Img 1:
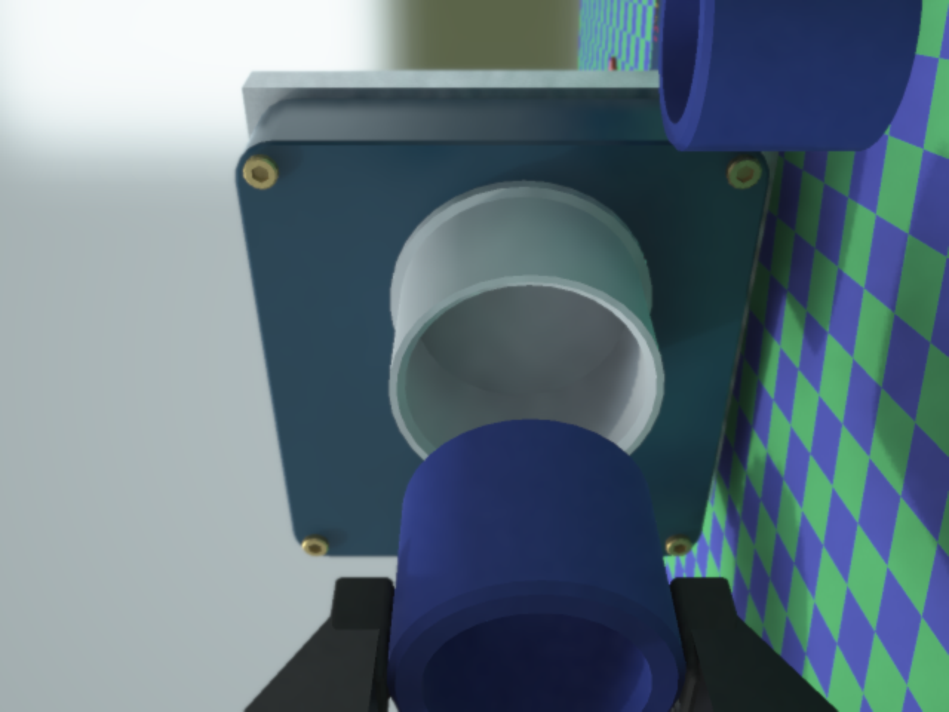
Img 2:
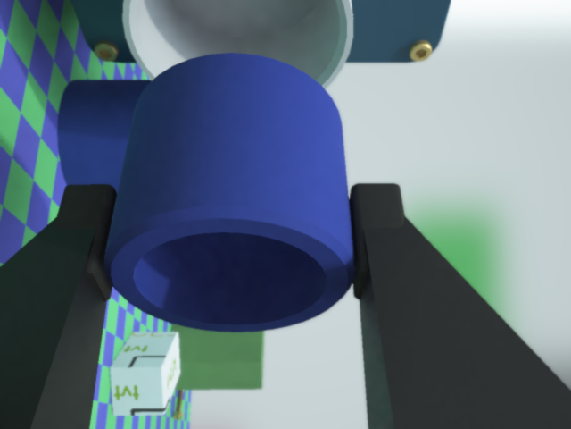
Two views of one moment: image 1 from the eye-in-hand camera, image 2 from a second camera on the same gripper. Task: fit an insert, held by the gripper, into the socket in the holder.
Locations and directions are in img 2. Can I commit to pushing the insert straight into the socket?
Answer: Yes. It's lined up and straight, so push it straight in.
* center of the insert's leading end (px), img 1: [526, 515]
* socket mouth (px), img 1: [526, 393]
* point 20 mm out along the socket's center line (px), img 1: [531, 471]
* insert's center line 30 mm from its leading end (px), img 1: [536, 688]
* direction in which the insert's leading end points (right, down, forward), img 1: [0.00, -0.58, 0.81]
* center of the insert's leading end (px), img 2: [239, 136]
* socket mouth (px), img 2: [239, 37]
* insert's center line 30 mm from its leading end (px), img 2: [231, 284]
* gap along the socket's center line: 28.9 mm
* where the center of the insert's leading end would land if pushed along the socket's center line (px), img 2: [244, 34]
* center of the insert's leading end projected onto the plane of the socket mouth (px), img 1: [520, 397]
